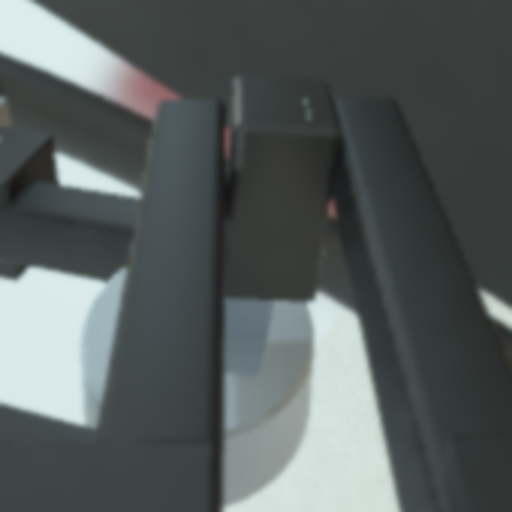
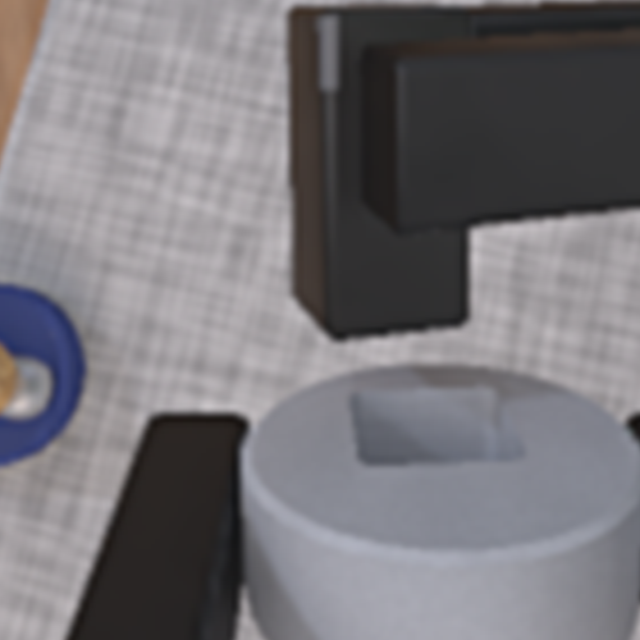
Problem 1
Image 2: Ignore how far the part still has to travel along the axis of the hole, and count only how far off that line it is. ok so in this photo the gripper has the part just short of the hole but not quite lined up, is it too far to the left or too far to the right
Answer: too far to the left
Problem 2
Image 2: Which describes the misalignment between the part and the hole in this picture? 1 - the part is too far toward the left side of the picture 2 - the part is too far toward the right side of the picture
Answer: 1
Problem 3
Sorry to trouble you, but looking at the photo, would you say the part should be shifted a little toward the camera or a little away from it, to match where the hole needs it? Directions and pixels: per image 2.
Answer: toward
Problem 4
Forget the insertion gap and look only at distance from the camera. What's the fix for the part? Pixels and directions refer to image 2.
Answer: Move it toward the camera.
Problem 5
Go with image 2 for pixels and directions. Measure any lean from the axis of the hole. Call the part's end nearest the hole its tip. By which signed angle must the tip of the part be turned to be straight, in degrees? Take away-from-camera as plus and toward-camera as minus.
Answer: +3°
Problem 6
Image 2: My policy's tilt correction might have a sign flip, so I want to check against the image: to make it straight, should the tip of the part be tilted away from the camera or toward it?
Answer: The tip should be tilted away from the camera.
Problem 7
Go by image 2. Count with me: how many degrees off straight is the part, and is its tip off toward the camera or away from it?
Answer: 3 degrees, toward the camera.
